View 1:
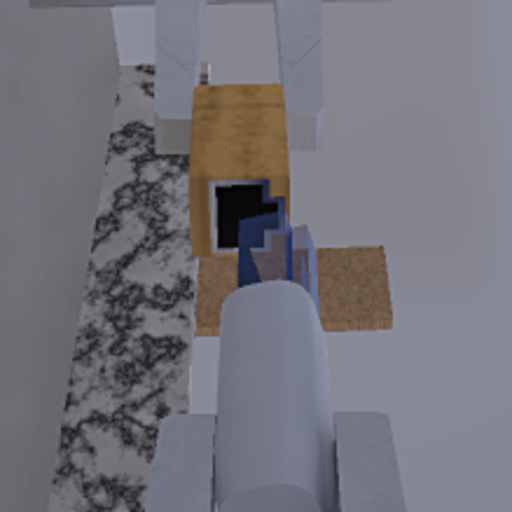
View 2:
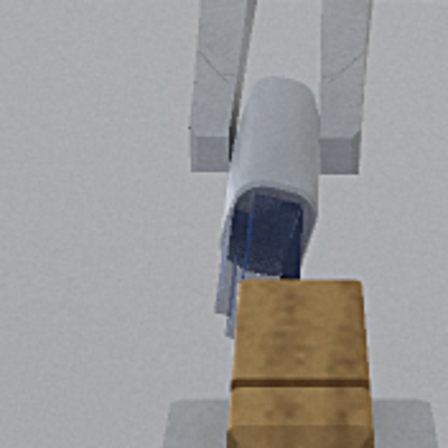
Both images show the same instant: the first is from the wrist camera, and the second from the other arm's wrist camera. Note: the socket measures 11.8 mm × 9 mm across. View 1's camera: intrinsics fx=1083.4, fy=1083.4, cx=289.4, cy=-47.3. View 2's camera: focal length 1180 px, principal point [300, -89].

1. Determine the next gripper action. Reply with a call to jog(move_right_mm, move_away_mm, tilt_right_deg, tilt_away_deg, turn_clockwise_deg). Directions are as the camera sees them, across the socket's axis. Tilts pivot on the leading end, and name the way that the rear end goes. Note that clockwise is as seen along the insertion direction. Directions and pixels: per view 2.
jog(4.7, -1.0, -1, 2, 15)
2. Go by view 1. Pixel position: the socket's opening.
[240, 216]
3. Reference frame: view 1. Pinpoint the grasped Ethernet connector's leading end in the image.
[273, 245]
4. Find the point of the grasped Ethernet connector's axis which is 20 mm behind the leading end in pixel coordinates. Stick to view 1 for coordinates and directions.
[274, 354]
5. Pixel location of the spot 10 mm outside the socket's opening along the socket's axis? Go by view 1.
[240, 266]
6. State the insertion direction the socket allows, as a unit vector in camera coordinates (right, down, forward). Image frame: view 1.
[-0.04, -0.46, 0.88]
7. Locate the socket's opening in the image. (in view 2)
[300, 332]
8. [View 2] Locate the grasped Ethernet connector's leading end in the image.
[262, 308]
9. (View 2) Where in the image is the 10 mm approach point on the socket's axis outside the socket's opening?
[300, 278]
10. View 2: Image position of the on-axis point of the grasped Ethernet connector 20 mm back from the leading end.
[270, 209]
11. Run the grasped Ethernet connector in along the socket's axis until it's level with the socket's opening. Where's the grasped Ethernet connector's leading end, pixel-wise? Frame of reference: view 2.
[260, 337]
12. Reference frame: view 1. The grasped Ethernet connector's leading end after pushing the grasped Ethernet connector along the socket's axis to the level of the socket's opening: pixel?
[272, 220]
